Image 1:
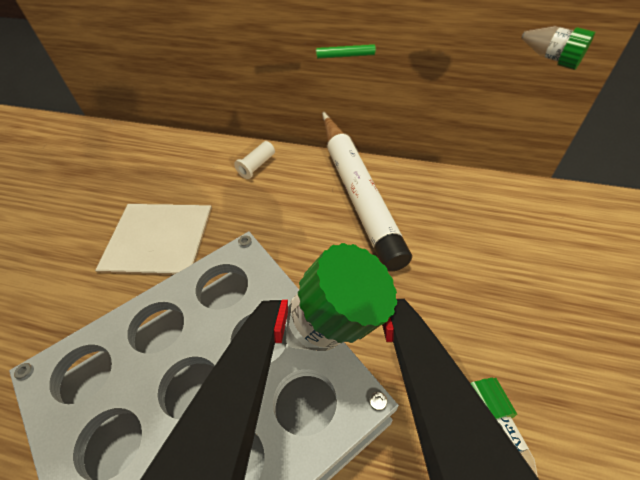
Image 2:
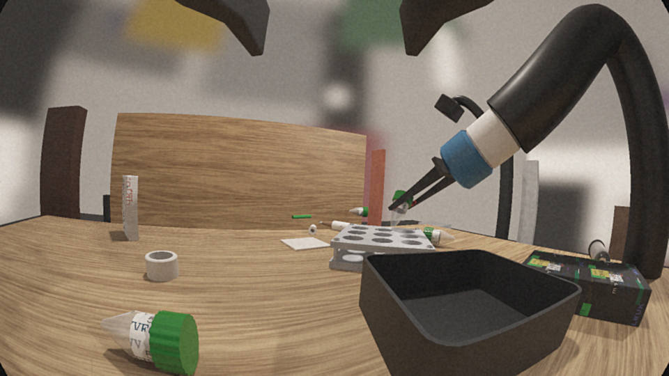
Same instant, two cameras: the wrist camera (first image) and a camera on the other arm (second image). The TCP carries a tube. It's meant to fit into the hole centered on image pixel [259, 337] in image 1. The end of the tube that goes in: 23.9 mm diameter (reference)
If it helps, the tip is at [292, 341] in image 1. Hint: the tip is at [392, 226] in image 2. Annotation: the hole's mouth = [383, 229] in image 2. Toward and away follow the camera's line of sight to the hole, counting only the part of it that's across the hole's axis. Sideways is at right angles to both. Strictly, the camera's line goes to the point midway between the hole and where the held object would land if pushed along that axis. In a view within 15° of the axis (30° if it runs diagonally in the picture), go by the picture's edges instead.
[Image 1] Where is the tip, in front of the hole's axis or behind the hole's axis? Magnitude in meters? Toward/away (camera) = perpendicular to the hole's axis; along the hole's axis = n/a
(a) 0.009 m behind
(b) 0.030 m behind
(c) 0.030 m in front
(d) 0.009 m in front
d
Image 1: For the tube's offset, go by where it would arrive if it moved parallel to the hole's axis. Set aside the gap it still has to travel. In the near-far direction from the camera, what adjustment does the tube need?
Move it farther from the camera.
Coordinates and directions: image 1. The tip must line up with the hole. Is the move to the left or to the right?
Left
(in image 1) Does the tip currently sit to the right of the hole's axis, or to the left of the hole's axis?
Right
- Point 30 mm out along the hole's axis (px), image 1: [245, 304]
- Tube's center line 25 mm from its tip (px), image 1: [320, 316]
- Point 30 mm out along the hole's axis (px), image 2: [385, 208]
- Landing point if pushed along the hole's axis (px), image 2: [392, 229]
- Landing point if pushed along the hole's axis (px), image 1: [294, 345]
